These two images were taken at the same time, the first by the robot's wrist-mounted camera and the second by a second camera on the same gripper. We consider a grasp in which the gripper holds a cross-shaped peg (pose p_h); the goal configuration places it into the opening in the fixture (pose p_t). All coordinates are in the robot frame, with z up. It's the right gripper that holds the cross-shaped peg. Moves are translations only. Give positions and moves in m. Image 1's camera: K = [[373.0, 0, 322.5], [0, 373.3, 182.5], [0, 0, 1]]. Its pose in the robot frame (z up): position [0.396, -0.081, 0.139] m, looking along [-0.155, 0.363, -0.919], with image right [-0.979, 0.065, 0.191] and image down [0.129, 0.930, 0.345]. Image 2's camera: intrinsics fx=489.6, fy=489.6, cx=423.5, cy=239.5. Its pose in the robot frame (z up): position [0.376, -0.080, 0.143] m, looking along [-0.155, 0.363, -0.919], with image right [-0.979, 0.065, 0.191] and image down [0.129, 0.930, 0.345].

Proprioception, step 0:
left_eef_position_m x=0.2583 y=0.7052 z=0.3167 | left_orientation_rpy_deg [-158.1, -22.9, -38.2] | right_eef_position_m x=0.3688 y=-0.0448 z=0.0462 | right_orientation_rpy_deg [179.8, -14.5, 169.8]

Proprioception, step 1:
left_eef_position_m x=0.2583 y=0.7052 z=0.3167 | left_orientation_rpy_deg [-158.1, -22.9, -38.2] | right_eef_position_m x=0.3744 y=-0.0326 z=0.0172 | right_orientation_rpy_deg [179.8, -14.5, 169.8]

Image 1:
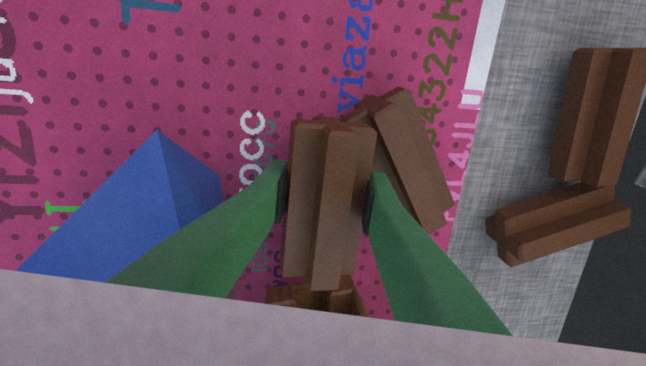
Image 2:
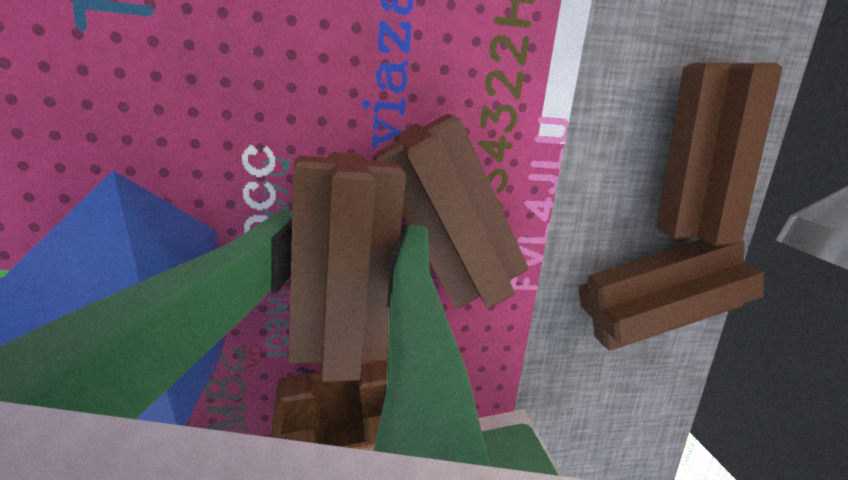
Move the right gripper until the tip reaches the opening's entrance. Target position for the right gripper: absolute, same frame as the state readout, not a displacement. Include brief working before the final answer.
Now at x=0.3744 y=-0.0326 z=0.0172
Move by x=0.0020 y=0.0118 z=0.0054
x: 0.3744 + 0.0020 = 0.3764
y: -0.0326 + 0.0118 = -0.0208
z: 0.0172 + 0.0054 = 0.0226
Answer: x=0.3764 y=-0.0208 z=0.0226

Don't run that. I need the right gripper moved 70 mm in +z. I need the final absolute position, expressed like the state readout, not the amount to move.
x=0.3744 y=-0.0326 z=0.0872

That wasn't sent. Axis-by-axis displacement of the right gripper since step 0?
x=0.0056 y=0.0122 z=-0.0290
